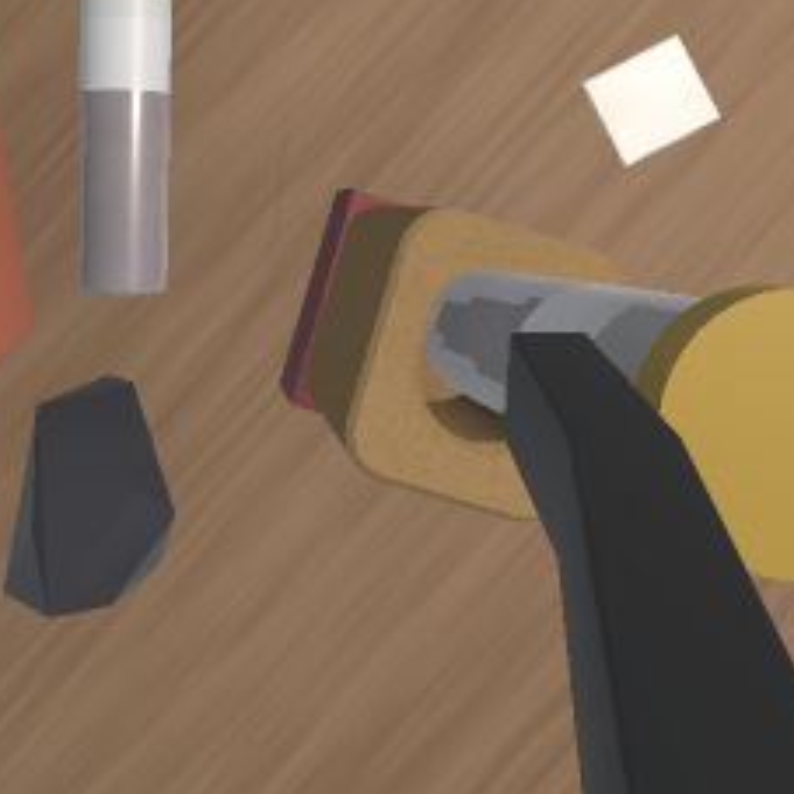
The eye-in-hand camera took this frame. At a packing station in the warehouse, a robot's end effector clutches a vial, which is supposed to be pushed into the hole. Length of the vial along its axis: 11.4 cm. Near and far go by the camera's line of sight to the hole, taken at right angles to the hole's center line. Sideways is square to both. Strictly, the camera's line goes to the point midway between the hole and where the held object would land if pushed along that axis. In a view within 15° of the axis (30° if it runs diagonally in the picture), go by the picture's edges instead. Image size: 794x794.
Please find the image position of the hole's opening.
(488, 378)
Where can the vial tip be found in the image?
(486, 333)
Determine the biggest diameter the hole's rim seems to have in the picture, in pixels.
133 px
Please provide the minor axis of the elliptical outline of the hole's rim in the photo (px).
132 px
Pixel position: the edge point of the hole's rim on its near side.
(429, 347)
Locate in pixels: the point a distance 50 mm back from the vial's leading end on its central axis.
(578, 362)
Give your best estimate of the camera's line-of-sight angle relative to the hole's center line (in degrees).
17°
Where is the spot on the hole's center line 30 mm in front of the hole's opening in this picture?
(532, 405)
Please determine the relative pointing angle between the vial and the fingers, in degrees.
16°
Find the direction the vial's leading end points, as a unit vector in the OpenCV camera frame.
[-0.03, 0.03, 1.00]
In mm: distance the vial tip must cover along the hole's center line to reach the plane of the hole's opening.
1 mm
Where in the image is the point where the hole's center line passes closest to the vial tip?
(489, 379)
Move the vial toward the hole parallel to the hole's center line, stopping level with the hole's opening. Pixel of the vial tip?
(485, 333)
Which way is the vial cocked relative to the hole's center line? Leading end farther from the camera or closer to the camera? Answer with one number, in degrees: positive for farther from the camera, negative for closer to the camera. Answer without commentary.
-1
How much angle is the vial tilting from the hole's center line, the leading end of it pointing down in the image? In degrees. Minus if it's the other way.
2
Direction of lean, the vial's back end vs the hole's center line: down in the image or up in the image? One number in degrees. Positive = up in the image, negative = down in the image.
2
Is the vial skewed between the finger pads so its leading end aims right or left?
left
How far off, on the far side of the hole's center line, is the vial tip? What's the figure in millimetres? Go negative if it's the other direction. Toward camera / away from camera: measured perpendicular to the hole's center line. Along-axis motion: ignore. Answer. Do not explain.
-5
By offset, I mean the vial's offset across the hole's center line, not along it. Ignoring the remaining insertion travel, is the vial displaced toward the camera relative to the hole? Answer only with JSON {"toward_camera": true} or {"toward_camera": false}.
{"toward_camera": true}
